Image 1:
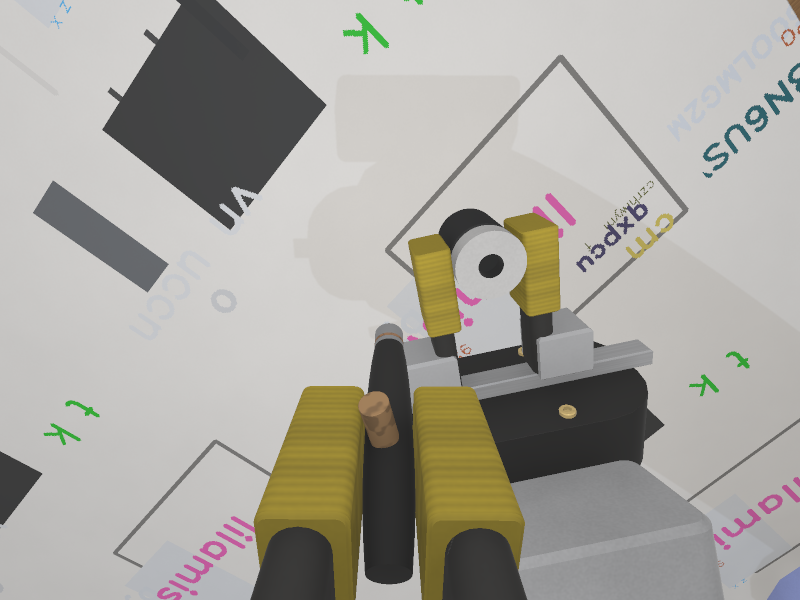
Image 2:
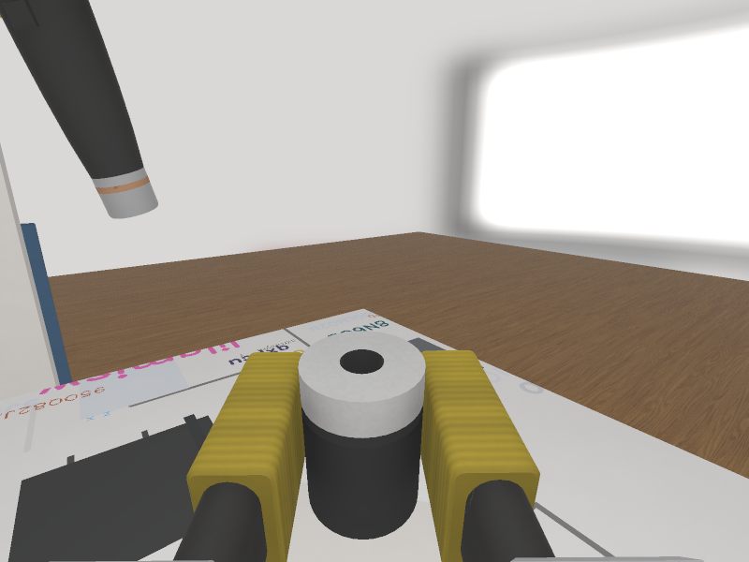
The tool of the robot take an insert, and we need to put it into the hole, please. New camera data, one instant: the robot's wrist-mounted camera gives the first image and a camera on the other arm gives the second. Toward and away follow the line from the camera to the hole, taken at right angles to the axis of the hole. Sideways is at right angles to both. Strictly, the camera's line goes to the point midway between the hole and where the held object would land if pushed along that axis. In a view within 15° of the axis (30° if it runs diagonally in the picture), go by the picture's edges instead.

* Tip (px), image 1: [389, 333]
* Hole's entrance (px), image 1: [491, 266]
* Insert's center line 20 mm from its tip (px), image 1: [388, 403]
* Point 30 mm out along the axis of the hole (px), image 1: [534, 316]
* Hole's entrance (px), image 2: [361, 361]
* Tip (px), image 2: [134, 210]
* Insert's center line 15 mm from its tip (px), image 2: [81, 88]
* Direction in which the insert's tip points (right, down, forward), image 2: [0.12, 0.86, 0.50]
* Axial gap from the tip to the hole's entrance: 24.3 mm
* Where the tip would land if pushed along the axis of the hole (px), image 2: [169, 363]
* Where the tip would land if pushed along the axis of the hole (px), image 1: [382, 290]
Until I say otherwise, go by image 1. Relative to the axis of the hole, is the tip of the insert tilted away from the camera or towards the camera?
Towards
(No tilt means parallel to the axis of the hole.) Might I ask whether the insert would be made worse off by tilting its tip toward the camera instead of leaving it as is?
Yes
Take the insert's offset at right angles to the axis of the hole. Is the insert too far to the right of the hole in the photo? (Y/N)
N
